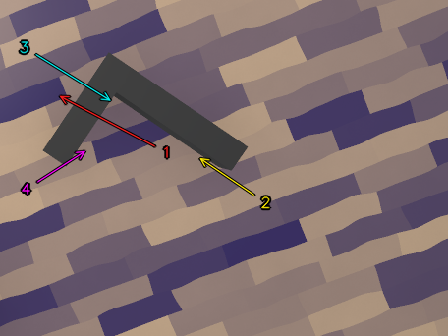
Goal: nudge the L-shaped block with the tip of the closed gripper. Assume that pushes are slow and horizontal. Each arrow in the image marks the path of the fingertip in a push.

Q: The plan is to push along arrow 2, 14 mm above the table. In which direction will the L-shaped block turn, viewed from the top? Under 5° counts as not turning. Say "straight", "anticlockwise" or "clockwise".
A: straight
